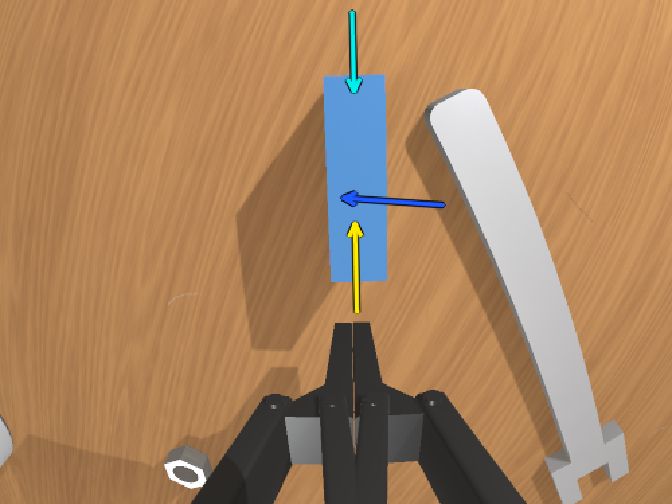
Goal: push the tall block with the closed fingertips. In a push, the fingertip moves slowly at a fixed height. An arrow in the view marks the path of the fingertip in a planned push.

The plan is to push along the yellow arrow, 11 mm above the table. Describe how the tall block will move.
It slides along with almost no turn.
